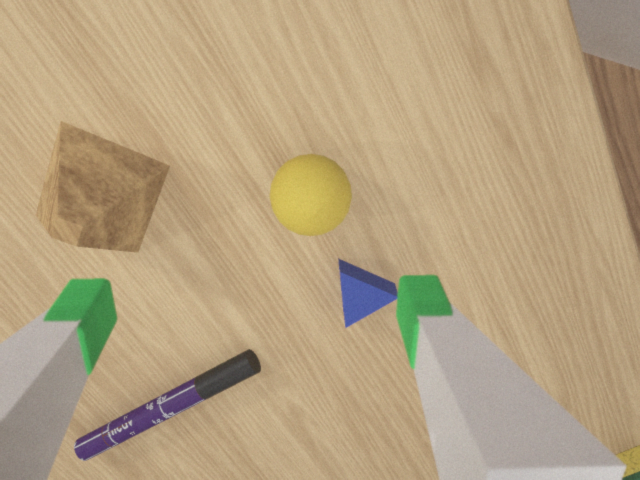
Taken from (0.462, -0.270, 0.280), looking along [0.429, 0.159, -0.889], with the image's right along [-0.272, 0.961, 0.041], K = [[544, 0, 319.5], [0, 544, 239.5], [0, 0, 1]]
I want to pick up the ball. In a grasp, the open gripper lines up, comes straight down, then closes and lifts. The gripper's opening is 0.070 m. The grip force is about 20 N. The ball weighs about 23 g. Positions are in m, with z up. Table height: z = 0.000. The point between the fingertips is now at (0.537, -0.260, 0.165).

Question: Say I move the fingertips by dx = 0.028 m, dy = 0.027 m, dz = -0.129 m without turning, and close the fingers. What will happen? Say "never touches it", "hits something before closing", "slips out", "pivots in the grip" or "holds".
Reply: slips out

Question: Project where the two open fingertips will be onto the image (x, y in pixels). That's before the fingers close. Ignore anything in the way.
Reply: (243, 211) and (386, 210)

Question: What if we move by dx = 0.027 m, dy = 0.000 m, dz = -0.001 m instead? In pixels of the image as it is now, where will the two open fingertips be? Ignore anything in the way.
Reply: (105, 378) and (363, 373)

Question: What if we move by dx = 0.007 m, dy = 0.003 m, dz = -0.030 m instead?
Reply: (151, 264) and (382, 262)
